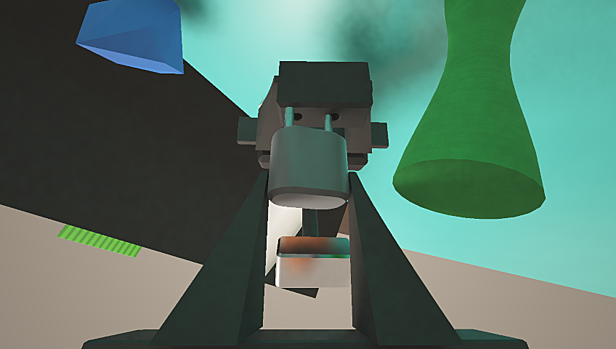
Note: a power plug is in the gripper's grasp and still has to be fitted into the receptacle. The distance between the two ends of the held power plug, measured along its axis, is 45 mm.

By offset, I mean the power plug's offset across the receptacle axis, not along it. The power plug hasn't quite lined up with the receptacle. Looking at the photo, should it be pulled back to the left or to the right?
It should be pulled back to the right.
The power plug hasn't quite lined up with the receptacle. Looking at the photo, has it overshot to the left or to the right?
It has overshot to the left.
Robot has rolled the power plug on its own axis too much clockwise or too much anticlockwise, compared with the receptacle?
clockwise
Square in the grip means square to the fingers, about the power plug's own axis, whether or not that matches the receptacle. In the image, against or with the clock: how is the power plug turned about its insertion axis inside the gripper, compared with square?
with the clock
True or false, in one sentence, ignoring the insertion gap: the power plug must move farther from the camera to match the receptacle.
True, it must move farther from the camera.
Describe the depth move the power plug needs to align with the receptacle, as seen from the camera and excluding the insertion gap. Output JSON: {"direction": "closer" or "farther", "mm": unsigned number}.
{"direction": "farther", "mm": 5.1}
